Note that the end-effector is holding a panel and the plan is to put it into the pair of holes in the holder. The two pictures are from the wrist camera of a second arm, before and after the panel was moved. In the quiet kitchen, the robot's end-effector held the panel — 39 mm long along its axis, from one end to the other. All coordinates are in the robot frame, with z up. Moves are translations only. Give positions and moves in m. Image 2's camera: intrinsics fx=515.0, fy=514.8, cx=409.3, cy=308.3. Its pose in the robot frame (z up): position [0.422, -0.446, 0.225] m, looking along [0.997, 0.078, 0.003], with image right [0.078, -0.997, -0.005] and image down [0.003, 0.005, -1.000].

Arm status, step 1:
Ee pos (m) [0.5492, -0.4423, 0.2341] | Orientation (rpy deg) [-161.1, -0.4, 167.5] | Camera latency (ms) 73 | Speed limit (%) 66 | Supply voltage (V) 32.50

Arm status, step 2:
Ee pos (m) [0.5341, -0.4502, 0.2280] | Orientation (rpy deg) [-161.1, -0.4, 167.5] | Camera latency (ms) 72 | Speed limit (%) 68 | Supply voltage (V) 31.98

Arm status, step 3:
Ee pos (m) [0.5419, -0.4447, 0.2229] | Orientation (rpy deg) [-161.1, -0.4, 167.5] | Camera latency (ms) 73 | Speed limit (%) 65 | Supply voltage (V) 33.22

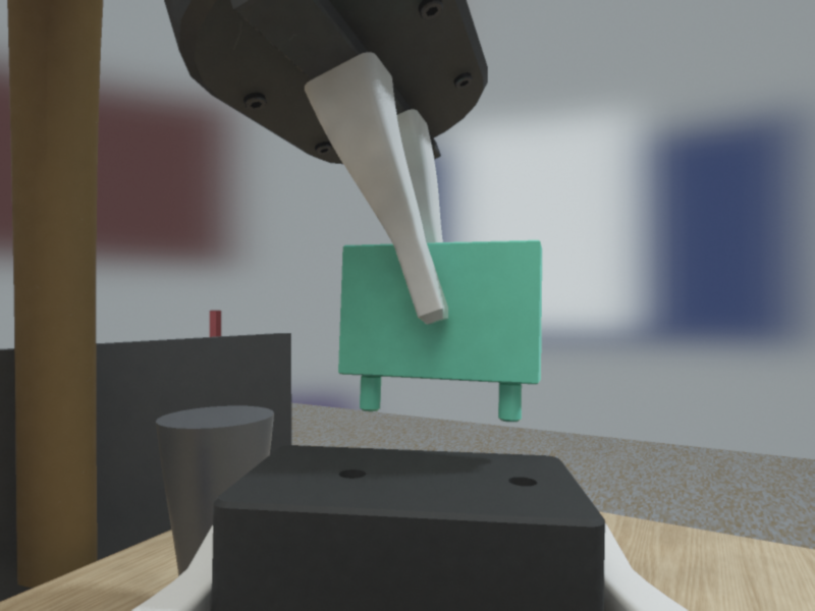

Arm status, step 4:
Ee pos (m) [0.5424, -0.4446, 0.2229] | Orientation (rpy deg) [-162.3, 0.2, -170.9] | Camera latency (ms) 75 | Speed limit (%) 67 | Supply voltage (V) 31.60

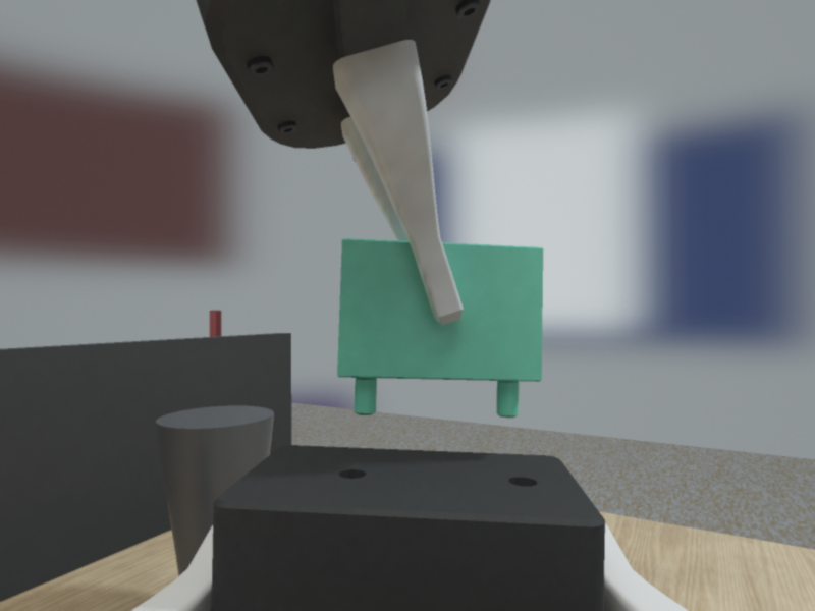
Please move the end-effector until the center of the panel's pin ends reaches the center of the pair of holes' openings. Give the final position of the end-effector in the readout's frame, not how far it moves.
[0.5240, -0.4449, 0.2146]
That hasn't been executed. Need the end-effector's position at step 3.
[0.5419, -0.4447, 0.2229]
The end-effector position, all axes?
[0.5424, -0.4446, 0.2229]
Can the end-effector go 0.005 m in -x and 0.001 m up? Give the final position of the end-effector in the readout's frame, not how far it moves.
[0.5374, -0.4446, 0.2239]
